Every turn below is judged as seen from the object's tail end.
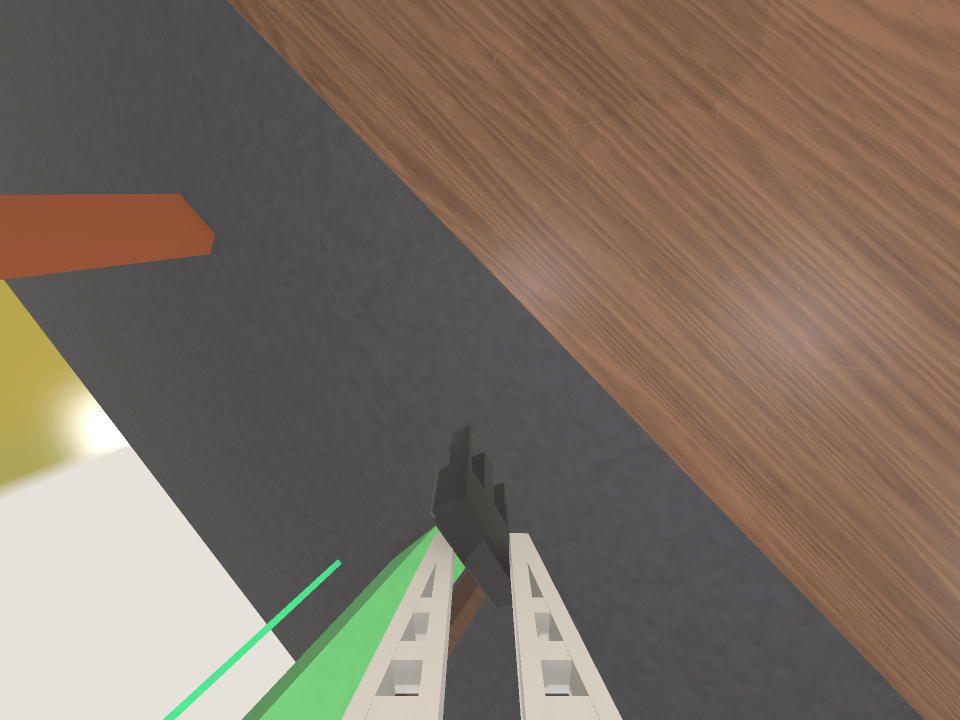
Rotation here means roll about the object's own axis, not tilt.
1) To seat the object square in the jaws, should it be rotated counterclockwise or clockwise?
Clockwise
